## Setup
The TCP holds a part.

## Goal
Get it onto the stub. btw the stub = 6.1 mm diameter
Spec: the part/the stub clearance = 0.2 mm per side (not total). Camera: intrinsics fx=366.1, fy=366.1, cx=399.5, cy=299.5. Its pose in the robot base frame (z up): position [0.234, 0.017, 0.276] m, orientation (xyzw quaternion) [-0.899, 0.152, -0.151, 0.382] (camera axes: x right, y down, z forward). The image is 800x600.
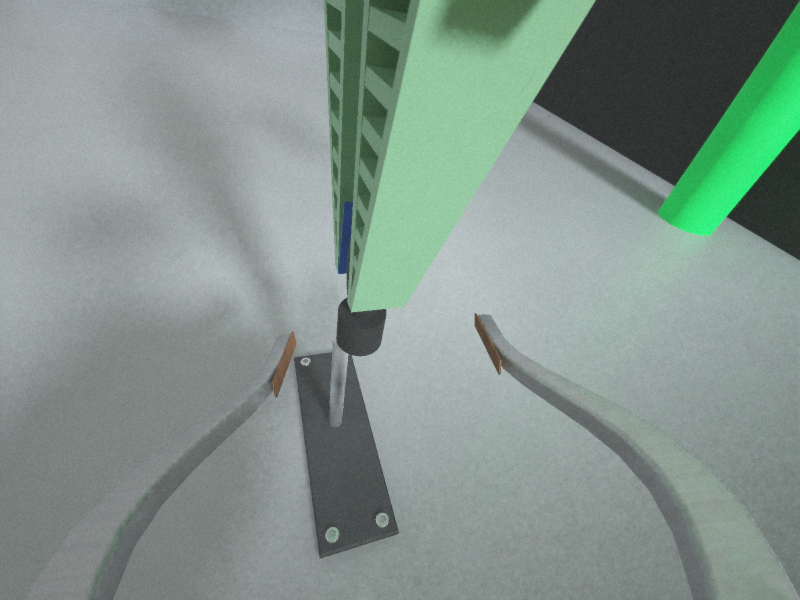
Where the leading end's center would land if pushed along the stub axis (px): [358, 339]

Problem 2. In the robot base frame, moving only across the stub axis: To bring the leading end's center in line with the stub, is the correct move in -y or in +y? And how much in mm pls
+y, 2 mm
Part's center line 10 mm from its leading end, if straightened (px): [361, 319]

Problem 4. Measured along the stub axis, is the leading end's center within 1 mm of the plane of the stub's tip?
Yes

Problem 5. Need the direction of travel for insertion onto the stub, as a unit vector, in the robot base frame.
[0.00, 0.00, -1.00]
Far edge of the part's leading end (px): [360, 322]

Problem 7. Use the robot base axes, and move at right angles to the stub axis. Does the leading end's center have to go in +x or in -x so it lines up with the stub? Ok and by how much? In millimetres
-x, 6 mm
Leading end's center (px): [359, 338]
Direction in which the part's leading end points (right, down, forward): [-0.16, 0.73, 0.67]
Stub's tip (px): [341, 338]

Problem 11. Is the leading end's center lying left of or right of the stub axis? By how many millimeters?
Right, 6 mm

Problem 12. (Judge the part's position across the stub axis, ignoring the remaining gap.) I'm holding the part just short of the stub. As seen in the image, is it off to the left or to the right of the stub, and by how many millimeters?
To the right, 6 mm

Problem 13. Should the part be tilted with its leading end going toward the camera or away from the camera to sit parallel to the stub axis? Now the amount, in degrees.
Toward, 0.6°

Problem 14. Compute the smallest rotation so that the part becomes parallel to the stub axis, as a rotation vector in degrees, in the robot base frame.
[-1, 0, 0]
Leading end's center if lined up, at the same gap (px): [341, 337]
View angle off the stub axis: 41.3°

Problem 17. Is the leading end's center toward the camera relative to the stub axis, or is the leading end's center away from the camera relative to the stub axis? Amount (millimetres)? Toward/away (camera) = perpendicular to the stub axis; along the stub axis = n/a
0 mm
